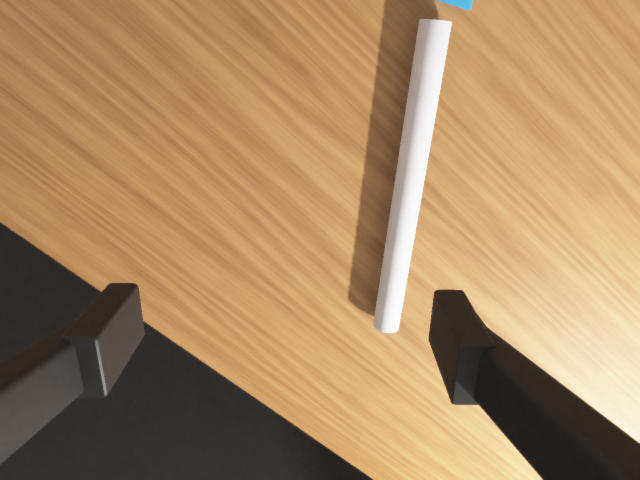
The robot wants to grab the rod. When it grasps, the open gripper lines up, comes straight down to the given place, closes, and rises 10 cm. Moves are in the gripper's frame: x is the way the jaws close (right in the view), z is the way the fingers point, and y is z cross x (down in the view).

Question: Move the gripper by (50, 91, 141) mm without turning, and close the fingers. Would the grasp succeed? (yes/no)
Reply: no
